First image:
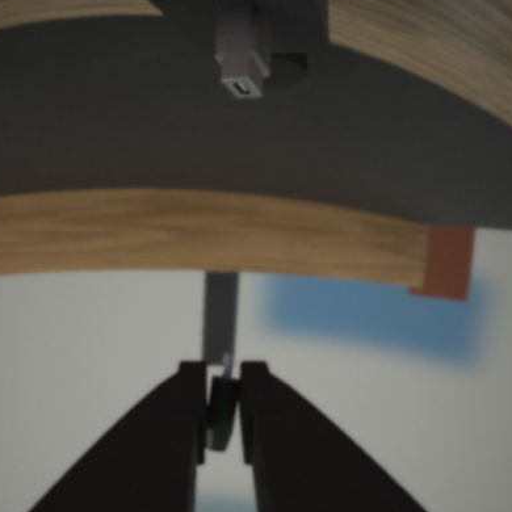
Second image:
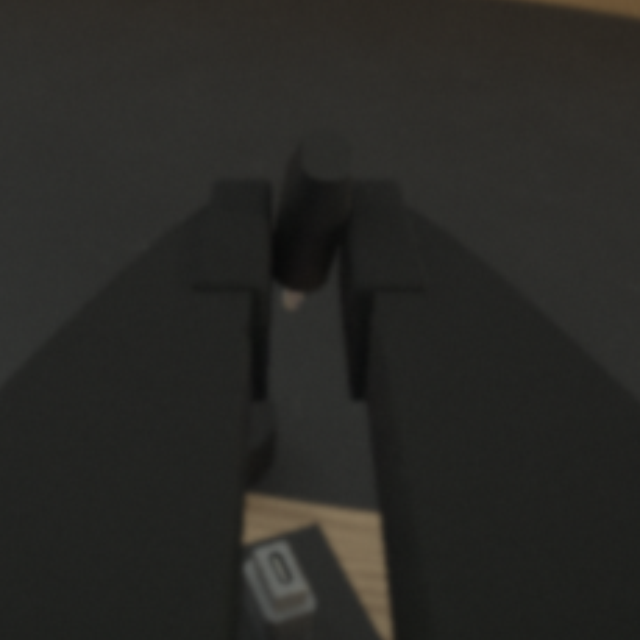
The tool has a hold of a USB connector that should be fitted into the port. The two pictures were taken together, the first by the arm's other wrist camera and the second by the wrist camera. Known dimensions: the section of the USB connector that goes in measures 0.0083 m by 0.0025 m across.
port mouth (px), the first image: (242, 88)
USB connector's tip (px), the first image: (229, 354)
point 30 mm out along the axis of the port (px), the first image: (236, 188)
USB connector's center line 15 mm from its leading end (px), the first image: (222, 404)
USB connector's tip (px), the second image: (292, 287)
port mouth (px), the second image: (280, 567)
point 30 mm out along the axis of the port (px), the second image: (285, 487)
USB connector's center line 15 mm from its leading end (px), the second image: (308, 223)
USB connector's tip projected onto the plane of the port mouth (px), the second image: (277, 561)
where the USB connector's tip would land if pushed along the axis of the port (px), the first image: (244, 91)
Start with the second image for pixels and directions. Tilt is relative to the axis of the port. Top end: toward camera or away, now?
toward
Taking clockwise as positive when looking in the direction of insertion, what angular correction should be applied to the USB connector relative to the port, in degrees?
-22.2°
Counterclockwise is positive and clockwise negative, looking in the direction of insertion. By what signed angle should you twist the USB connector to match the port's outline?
+22.2°
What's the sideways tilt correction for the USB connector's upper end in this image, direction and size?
Left, 6.5°
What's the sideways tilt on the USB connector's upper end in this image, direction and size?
Right, 6.5°
